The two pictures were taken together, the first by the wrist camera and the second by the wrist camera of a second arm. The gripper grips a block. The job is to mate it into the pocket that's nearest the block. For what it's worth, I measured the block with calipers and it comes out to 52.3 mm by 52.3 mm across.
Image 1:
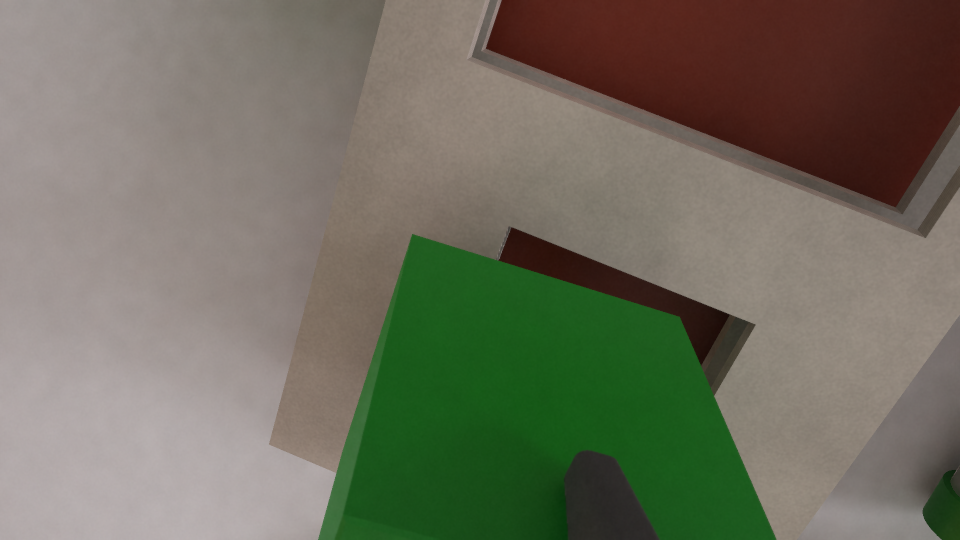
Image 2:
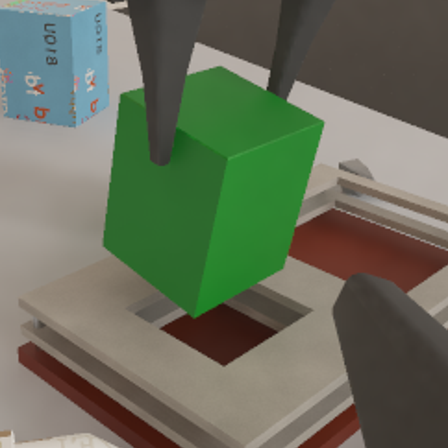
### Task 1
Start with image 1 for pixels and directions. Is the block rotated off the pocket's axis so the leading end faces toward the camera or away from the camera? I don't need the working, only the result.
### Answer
toward
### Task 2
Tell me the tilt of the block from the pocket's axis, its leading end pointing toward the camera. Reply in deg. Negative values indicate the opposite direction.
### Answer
1.9
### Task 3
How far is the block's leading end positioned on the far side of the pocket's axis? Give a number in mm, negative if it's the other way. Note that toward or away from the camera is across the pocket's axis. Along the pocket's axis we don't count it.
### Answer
-3.6
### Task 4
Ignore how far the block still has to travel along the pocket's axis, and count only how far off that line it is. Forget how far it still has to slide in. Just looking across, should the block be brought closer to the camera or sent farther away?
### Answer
farther away
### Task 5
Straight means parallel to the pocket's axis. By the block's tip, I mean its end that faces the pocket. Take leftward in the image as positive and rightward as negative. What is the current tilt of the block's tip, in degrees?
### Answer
11.2°
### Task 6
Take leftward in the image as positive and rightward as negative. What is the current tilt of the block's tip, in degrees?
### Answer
11.2°
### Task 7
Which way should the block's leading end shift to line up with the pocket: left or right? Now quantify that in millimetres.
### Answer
right, 15.6 mm
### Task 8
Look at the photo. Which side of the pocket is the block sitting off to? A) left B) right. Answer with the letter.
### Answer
A
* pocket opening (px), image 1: (581, 378)
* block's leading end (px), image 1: (502, 385)
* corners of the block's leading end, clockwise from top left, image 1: (412, 232), (679, 315), (575, 511), (343, 448)
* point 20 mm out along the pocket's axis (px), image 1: (573, 430)
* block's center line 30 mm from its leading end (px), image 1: (503, 493)
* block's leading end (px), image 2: (193, 258)
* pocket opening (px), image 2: (219, 309)
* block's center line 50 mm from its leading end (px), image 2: (214, 151)
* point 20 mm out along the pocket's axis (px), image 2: (221, 265)
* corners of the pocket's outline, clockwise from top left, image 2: (124, 308), (215, 262), (314, 310), (224, 366)
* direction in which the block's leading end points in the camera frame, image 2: [-0.14, 0.81, 0.57]
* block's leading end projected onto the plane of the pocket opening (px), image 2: (192, 293)
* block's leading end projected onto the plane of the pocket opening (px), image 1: (515, 346)
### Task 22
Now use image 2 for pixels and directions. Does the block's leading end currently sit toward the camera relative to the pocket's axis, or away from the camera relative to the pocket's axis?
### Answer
away
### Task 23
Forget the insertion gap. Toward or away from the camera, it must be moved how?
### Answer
Toward the camera
